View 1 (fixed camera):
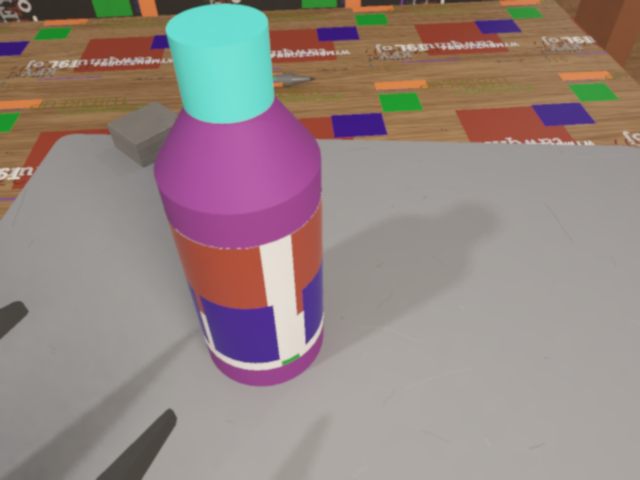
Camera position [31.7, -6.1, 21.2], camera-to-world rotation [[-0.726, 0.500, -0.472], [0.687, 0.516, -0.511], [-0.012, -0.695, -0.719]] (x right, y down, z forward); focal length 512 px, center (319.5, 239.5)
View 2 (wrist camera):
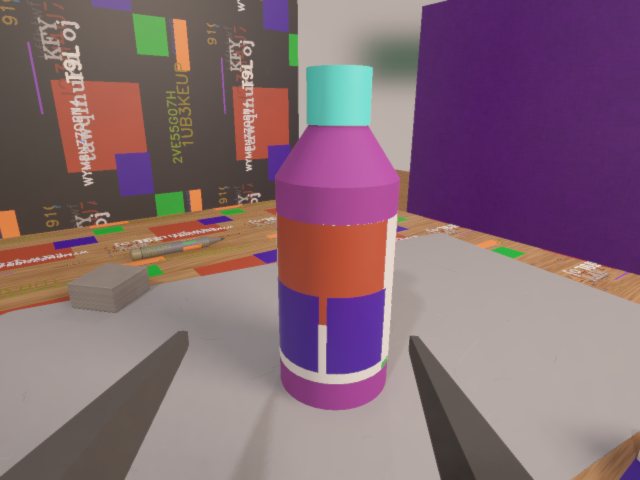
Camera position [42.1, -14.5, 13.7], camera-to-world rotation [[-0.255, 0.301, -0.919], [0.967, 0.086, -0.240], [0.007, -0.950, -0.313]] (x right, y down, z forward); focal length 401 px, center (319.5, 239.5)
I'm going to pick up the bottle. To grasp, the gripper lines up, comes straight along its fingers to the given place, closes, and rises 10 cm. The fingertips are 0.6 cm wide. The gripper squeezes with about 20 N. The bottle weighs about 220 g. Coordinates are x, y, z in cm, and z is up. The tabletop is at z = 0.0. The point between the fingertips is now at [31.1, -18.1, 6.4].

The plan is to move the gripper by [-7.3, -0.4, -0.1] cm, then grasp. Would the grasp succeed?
Yes

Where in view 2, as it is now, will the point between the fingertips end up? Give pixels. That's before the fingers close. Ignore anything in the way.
[334, 262]

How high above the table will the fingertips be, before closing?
6.3 cm
